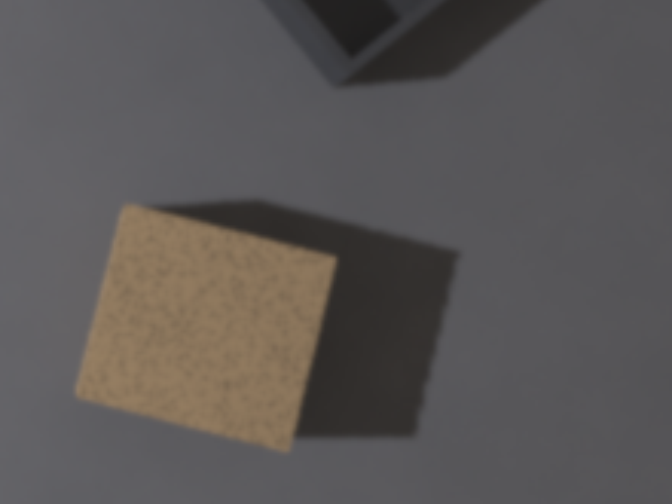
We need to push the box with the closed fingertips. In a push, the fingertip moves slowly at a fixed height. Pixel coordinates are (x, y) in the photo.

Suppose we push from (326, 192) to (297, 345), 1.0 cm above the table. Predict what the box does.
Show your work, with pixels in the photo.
In the photo, it goes mostly down.
The center of mass is at (201, 324).
The push's line passes right of the center of mass.
Pushing down, right of the center of mass, turns it clockwise.
Answer: It slides, and turns clockwise by about 35° (seen from above).
